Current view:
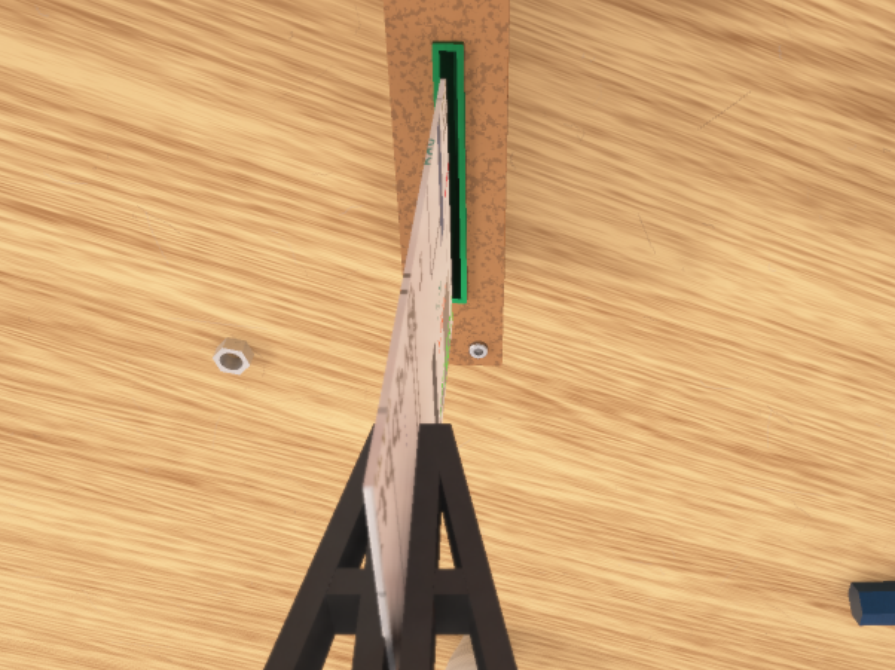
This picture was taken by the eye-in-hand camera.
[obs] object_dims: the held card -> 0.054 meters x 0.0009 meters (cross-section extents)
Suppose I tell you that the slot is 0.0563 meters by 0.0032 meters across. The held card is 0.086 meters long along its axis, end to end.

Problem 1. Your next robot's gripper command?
It's lined up and straight, so push it straight in.
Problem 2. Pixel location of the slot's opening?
(451, 187)
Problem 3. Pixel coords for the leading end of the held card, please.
(447, 212)
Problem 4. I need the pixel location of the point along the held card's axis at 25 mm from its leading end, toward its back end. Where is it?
(436, 294)
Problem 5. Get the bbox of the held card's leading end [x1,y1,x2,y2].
[440, 86, 452, 316]
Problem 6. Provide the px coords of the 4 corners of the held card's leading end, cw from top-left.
(440, 86), (446, 86), (452, 316), (448, 316)
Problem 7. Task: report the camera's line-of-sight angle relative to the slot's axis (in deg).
31
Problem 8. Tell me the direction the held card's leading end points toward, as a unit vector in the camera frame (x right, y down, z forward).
[0.04, -0.60, 0.80]
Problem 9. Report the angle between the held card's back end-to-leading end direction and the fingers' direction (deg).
3
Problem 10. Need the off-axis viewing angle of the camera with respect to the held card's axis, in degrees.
33
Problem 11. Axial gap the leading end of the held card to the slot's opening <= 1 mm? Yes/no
No
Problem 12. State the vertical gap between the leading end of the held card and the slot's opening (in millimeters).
9
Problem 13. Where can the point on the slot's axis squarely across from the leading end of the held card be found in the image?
(447, 212)
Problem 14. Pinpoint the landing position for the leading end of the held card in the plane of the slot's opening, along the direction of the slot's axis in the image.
(450, 187)
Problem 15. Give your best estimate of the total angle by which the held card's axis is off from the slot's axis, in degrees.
1
